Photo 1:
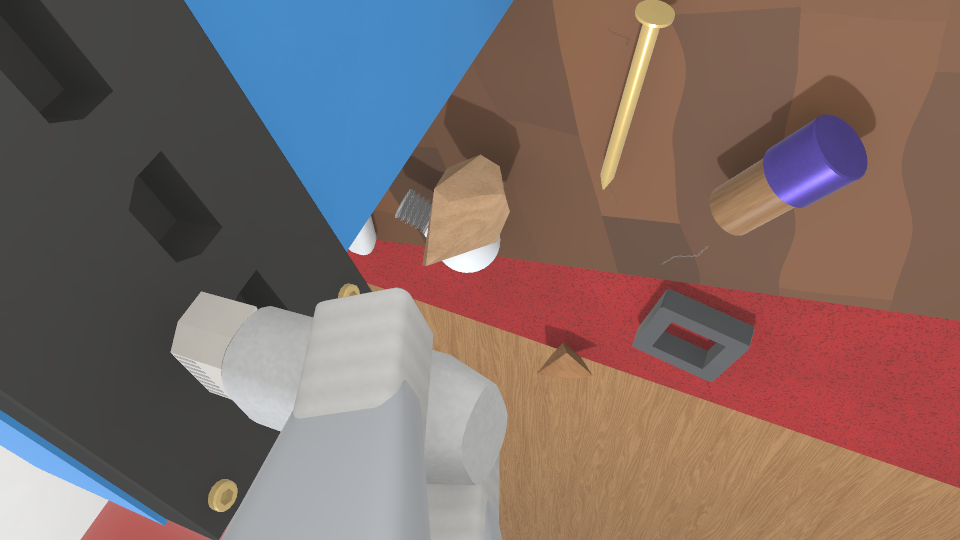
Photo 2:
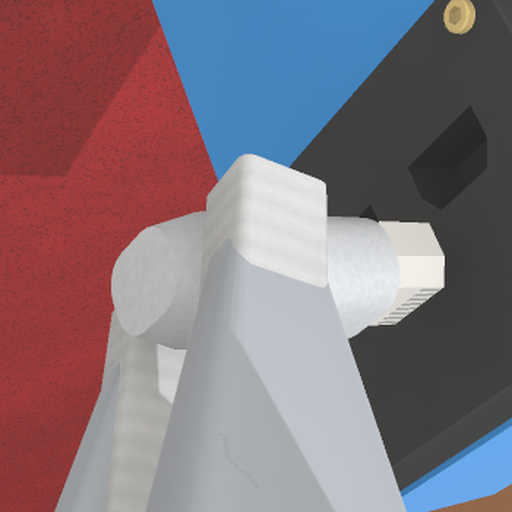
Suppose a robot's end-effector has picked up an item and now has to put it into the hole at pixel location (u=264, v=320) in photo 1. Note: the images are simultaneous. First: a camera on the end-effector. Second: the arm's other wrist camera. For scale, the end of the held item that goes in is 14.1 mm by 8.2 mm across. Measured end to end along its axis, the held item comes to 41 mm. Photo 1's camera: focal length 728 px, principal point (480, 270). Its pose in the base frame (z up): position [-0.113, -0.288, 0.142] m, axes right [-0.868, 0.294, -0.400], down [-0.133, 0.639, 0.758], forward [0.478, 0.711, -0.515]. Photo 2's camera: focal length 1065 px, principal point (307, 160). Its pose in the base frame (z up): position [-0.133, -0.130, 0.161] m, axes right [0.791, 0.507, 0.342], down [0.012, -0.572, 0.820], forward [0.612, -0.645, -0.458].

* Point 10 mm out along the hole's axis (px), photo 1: (313, 331)
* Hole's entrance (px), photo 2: (450, 163)
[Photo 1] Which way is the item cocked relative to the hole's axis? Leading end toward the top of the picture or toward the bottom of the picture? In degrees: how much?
Up, 2°
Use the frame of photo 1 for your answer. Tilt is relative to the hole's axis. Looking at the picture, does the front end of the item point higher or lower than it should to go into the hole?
higher
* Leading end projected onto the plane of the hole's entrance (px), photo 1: (180, 339)
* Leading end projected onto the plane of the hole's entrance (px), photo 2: (437, 276)
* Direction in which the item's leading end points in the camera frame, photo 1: [-0.89, -0.19, 0.41]
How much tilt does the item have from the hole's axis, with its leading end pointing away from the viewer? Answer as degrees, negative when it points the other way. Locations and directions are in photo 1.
-5
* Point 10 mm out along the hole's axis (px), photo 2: (394, 162)
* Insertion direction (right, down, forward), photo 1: [-0.87, -0.13, 0.48]
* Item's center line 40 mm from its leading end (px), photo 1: (474, 431)
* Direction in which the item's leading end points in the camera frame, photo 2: [0.74, 0.07, 0.67]
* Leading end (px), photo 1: (207, 346)
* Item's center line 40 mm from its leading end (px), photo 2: (153, 281)
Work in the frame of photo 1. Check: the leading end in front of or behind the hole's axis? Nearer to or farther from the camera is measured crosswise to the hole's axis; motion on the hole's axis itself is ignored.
In front
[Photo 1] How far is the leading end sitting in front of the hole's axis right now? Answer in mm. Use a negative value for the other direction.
14.3
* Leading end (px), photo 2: (408, 278)
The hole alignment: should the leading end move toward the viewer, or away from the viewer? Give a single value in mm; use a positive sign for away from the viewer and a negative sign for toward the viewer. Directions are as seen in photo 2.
-3.3
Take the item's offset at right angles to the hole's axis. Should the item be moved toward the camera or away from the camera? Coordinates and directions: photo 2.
toward the camera
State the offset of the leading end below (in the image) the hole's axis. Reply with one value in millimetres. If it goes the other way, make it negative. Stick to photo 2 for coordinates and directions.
15.0
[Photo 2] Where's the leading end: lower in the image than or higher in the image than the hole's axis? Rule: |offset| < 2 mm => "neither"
Lower
